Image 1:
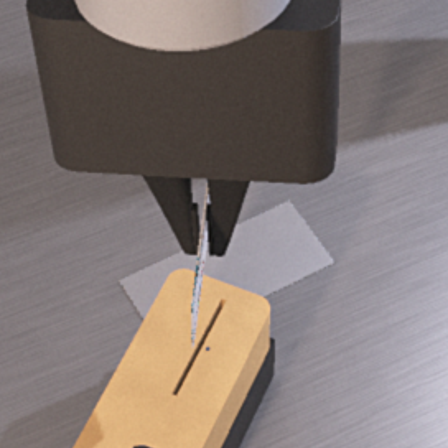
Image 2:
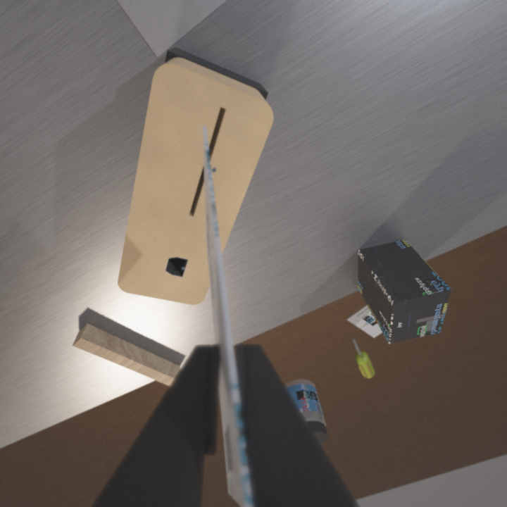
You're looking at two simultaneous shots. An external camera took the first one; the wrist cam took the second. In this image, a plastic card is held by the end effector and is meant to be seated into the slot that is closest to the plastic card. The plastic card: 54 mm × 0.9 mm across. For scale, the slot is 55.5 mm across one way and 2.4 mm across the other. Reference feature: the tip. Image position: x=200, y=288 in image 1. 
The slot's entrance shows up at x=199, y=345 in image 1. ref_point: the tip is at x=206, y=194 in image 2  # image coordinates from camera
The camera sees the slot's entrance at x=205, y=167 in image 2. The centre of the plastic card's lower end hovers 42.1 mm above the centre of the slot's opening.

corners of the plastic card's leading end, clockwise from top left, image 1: x=206, y=232, x=208, y=232, x=194, y=345, x=191, y=344
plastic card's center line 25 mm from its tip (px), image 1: x=200, y=274
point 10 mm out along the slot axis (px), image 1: x=198, y=335
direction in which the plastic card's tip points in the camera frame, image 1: [-0.07, 0.21, 0.98]
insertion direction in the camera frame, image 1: [-0.02, 0.51, 0.86]
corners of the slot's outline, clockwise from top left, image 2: x=220, y=107, x=225, y=109, x=193, y=216, x=188, y=215
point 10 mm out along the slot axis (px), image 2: x=205, y=175
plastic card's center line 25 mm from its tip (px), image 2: x=211, y=250
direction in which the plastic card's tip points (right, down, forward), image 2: [-0.16, -0.81, 0.57]
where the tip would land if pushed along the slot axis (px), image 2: x=207, y=156
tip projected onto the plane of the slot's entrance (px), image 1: x=203, y=336

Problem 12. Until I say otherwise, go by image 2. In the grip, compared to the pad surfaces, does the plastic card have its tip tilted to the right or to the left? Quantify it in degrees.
7° left

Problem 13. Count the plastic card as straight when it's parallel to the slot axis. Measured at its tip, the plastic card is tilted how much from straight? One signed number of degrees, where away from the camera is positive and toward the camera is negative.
-18°

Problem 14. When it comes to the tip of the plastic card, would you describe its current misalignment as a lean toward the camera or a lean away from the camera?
Toward

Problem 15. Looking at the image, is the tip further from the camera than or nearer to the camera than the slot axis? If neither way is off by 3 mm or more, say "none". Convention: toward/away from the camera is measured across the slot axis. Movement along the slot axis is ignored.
nearer

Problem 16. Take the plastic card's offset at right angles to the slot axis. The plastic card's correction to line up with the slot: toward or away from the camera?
Away

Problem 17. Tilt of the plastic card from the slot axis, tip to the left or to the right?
left

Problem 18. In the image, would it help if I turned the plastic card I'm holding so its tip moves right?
Yes

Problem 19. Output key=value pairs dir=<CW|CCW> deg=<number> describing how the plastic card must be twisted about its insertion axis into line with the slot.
dir=CW deg=17

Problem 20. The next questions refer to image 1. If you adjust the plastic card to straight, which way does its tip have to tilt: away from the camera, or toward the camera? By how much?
Toward the camera, 19 degrees

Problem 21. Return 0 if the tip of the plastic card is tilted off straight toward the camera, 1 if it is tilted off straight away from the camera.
1
